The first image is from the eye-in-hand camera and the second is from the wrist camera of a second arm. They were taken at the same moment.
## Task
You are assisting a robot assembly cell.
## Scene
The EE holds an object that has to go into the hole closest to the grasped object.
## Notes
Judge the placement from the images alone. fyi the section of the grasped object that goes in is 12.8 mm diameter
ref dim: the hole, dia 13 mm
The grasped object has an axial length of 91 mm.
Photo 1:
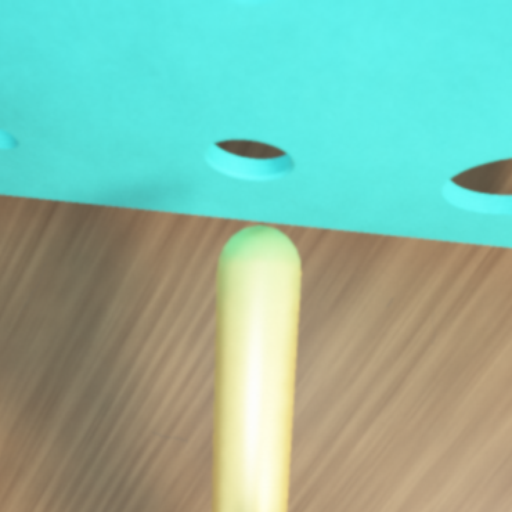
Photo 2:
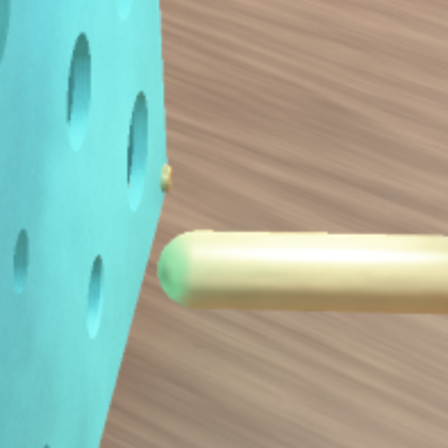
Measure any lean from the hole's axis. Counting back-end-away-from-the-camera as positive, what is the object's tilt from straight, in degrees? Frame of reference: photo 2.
3 degrees
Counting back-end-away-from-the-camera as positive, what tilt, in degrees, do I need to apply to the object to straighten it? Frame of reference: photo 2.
-3 degrees
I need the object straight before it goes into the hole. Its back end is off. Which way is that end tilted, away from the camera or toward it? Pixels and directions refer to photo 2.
Away from the camera.
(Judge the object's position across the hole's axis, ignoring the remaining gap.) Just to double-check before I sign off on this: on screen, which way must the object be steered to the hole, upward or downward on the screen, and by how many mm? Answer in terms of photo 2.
Downward, 5.3 mm
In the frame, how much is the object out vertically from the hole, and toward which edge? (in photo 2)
5.3 mm, toward the top edge
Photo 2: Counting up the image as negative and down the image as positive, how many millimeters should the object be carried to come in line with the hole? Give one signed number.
+5.3 mm
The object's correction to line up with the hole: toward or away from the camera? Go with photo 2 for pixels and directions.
Away
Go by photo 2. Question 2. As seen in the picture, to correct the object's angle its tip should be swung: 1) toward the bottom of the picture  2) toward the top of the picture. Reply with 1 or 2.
2
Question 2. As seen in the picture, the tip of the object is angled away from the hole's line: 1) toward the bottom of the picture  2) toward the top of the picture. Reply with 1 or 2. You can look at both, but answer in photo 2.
1
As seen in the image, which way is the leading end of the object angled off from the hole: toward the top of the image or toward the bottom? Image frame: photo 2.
bottom
